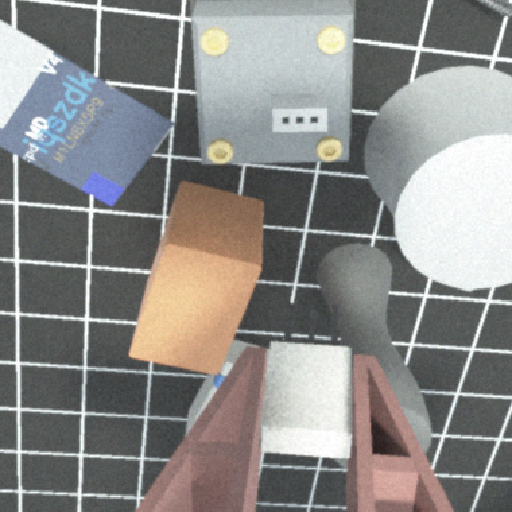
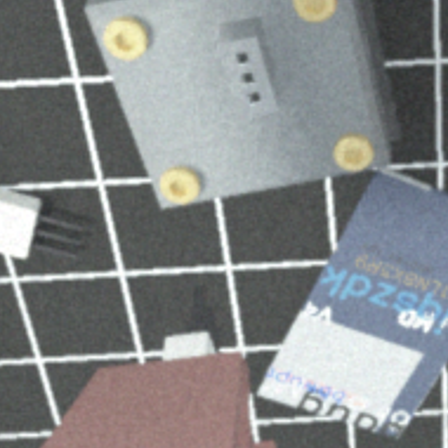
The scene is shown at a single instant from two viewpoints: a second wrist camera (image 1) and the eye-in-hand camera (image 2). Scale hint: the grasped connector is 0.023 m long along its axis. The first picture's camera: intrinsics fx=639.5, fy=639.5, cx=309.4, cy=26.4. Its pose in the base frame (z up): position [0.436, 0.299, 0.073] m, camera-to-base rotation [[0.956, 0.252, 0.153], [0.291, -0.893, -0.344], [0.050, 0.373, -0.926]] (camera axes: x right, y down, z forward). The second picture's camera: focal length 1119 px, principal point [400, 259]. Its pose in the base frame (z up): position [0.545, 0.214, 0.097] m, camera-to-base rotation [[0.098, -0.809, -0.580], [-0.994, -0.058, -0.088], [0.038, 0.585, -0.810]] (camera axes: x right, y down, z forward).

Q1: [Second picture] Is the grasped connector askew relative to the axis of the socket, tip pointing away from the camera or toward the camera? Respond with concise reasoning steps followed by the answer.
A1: If it were straight, the grasped connector would be seen about 39° from end-on
It's seen about 45° from end-on
Its back end leans 45 - 39 = 6° away from the camera, so its tip points toward the camera
Final answer: toward
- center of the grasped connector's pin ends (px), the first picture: [313, 306]
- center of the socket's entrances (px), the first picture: [300, 120]
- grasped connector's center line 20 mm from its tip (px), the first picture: [306, 423]
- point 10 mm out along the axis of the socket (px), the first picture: [301, 142]
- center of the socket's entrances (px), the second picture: [247, 79]
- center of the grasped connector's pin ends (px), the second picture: [209, 310]
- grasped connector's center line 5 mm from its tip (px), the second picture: [205, 341]
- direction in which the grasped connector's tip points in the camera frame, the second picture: [-0.04, -0.67, 0.75]
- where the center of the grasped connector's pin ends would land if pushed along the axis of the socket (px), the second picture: [246, 79]
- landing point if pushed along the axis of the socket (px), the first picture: [300, 119]
